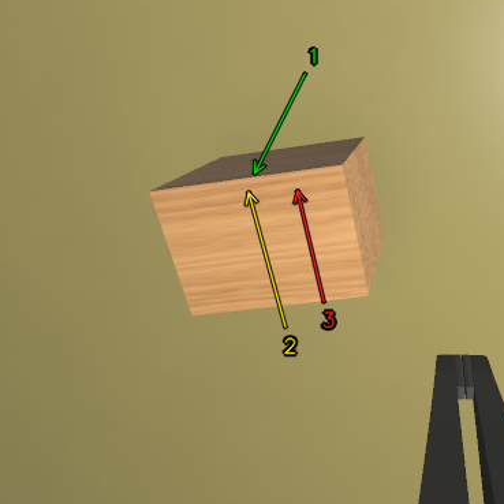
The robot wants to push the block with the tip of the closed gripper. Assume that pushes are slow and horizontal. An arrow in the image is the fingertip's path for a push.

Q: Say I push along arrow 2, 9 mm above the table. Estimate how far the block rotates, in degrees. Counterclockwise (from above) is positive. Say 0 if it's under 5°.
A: -44

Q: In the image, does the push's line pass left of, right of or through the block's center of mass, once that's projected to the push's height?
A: Left of it

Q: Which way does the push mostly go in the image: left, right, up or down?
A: up

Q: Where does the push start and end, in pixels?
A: From [285, 327] to [248, 192]
